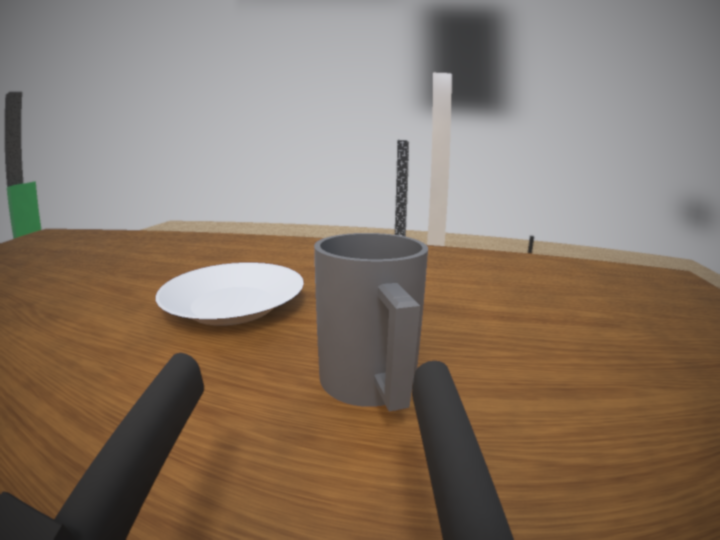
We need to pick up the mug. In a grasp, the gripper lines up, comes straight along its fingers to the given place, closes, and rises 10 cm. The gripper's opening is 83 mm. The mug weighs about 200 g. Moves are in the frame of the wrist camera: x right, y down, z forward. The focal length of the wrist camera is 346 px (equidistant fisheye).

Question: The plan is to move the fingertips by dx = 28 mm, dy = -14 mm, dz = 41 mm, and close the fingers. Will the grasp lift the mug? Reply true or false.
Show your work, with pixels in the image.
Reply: Open fingertips: (288, 328) and (455, 329)
Their height above the table: 67 mm
Way in: clear.
The fingers overlap it by 6 mm from their tips.
Width at the pads: 11 mm
Once gripped, the pads press on it head-on.
Weight: about 200 g
Center of mass: (372, 328)
The pads can hold that.
Answer: true

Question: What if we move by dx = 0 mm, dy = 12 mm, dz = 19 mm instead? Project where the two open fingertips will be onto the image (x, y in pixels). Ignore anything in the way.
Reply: (222, 389) and (405, 395)
